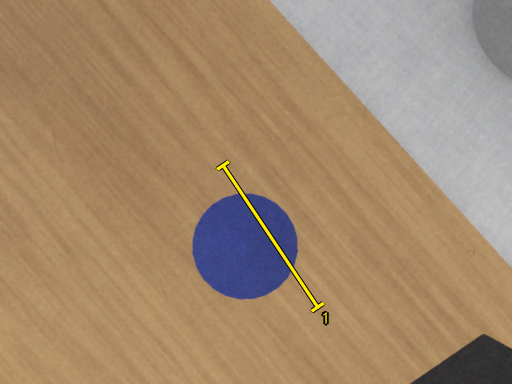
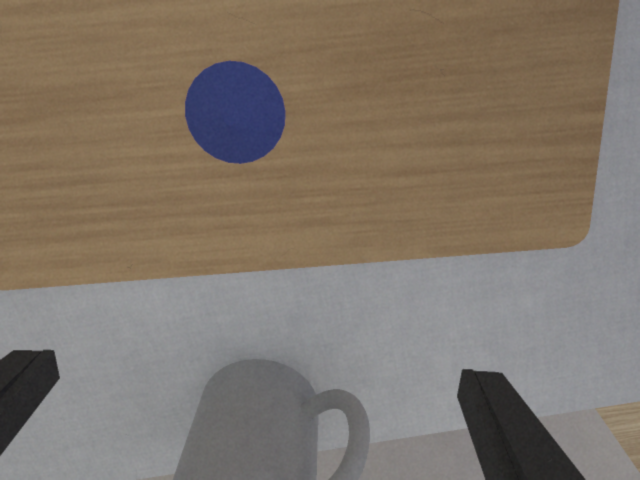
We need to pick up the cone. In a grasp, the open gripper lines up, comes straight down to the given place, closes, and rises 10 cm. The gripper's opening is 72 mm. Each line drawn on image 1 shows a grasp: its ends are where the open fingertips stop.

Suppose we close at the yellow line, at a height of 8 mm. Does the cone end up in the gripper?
No.
